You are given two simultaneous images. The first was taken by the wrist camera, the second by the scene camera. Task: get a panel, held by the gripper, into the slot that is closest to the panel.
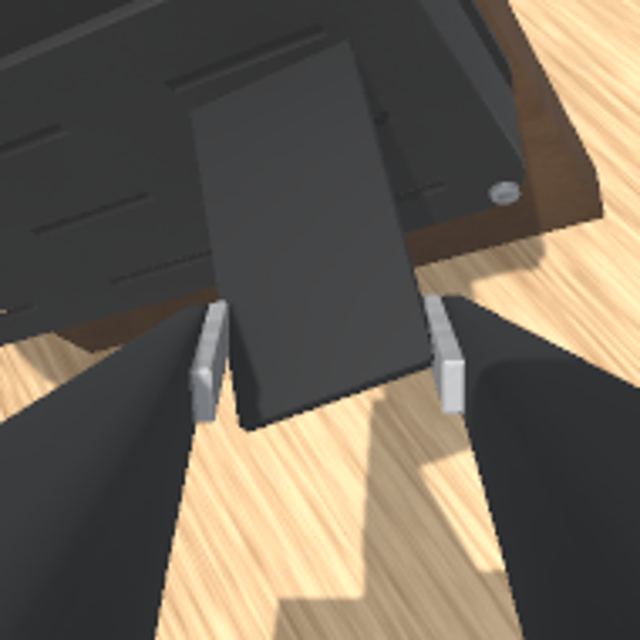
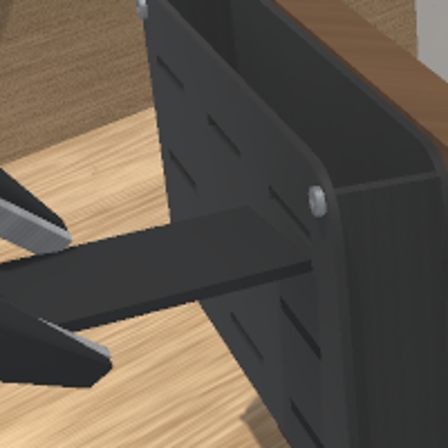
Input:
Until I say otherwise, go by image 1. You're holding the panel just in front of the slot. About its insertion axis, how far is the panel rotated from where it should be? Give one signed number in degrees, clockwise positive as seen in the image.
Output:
+4.5°
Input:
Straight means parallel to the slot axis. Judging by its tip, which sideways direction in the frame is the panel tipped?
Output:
Left
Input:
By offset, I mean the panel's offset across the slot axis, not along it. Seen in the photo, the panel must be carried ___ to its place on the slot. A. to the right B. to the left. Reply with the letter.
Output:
B
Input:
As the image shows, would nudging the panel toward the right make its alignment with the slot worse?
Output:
Yes
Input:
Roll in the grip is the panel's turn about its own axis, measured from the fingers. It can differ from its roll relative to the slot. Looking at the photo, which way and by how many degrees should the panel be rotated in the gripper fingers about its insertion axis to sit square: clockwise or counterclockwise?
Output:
clockwise, 22.2°
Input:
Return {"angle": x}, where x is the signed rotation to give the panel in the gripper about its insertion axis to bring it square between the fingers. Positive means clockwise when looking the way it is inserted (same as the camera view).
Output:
{"angle": 22.2}
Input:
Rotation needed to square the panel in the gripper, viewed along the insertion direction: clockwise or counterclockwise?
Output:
Clockwise
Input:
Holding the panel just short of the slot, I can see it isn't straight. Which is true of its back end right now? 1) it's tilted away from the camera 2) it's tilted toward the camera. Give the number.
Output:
2
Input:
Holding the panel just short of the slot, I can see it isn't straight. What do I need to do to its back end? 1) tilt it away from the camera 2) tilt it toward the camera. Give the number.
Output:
1
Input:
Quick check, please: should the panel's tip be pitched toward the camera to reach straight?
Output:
Yes
